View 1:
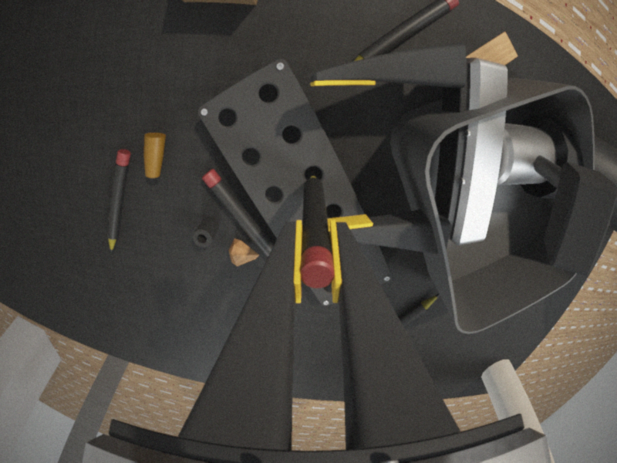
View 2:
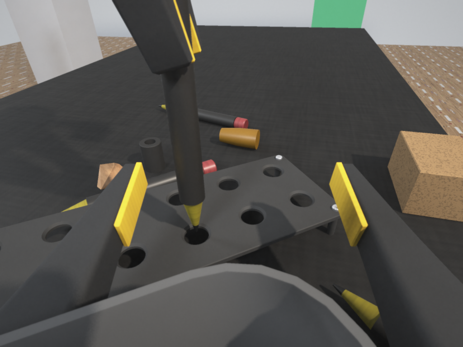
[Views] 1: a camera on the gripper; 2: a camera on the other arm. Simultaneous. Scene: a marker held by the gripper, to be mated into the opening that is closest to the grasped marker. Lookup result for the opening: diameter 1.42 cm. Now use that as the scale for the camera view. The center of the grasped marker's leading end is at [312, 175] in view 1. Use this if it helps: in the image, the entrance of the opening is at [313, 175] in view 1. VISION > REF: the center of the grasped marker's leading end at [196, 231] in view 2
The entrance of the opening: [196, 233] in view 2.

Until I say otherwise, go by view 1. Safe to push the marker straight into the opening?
Yes. It's lined up and straight, so push it straight in.

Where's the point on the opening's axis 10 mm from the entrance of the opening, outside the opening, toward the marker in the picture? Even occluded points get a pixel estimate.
[313, 179]

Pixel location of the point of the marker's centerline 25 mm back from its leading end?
[313, 186]

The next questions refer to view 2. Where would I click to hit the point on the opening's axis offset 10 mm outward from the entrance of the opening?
[194, 220]

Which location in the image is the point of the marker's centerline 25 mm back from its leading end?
[192, 196]

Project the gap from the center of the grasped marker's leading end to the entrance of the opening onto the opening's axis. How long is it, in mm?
1.5 mm

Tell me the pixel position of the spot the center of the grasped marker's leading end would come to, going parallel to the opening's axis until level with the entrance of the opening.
[196, 232]

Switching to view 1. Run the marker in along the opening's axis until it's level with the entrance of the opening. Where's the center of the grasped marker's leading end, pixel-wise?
[312, 175]
